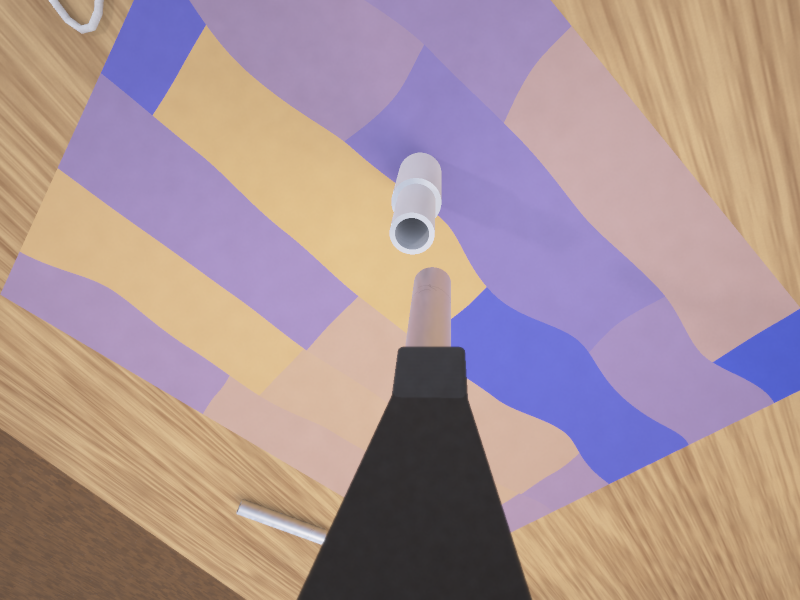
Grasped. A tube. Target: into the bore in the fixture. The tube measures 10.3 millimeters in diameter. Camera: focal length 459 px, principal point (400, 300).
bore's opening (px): (411, 234)
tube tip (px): (432, 283)
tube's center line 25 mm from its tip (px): (428, 338)
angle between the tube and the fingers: 1°
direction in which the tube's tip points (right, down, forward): [0.09, -0.53, 0.84]
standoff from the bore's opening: 20.2 mm
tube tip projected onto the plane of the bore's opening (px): (433, 251)
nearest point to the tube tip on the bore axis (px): (407, 264)
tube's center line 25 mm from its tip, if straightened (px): (430, 337)

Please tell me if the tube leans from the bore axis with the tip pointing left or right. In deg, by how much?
right, 1°

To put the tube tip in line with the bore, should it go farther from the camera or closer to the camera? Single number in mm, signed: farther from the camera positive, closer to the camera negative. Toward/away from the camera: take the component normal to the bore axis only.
-5.2

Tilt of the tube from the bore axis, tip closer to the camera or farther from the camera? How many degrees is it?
0°

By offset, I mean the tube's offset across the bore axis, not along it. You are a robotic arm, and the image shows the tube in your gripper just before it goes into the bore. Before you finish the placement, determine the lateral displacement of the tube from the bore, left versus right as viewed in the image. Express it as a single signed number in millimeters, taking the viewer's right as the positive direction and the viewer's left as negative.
+7.2 mm
